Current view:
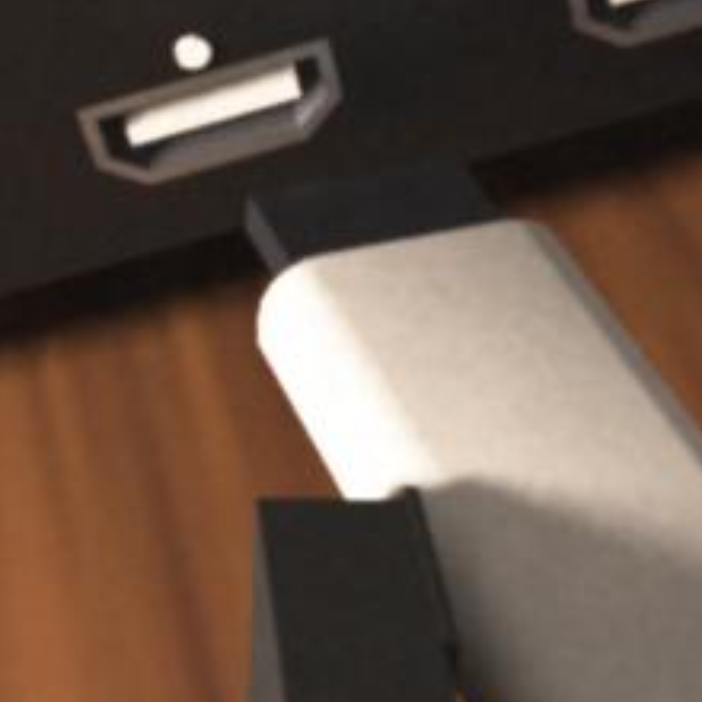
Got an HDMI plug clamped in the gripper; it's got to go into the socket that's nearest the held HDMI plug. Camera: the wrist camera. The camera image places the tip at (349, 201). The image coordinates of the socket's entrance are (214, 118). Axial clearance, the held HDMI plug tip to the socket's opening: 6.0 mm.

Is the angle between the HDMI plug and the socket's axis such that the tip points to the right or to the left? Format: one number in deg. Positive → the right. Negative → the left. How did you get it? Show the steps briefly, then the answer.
Tip at (349, 201)
30 mm back along its center line: (558, 520)
If it were straight, that would be at (429, 530)
The difference has a component of 129.9 px to the right
At about 18.89 px/mm, that's 129.9 / 18.89 = 6.9 mm
Its tail end leans asin(6.9 / 30) = 13° that way, so its tip points to the left
So: -13
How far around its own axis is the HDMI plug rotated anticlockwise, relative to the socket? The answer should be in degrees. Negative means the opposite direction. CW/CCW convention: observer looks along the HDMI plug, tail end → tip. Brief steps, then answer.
Across its tip, its midline runs from (245, 220) to (451, 182)
Matched to the socket, that would run from (247, 246) to (450, 156)
So it's rolled about 17° clockwise
So: -17
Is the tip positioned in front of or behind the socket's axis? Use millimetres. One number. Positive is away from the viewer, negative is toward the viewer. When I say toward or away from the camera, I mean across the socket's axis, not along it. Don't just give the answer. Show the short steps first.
Tip at (349, 201), socket at (214, 118)
Gap along the axis ≈ 6.0 mm
Pushed straight in, it lands at (336, 147)
Its miss has a component of 55.3 px away from the viewer
Scale that way ≈ 12.89 px/mm
Offset = 55.3 / 12.89 = 4.3 mm
So: 4.3
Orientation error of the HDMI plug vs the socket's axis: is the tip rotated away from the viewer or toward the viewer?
Toward
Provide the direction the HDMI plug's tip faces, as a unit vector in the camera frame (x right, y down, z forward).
[-0.30, -0.68, 0.67]
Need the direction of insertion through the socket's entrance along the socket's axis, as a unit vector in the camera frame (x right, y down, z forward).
[-0.06, -0.70, 0.72]
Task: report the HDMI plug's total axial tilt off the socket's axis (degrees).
14 degrees
